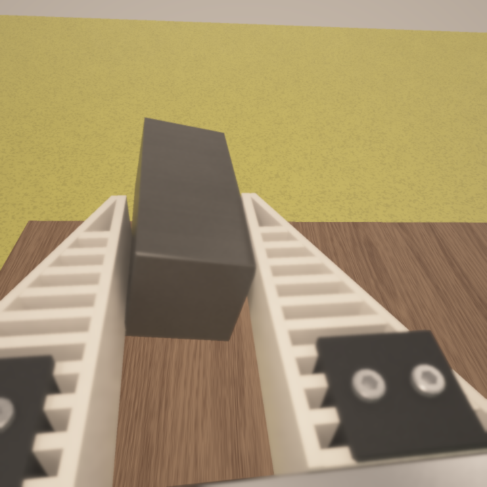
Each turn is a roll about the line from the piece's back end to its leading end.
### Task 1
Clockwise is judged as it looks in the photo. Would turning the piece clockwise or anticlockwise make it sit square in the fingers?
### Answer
anticlockwise
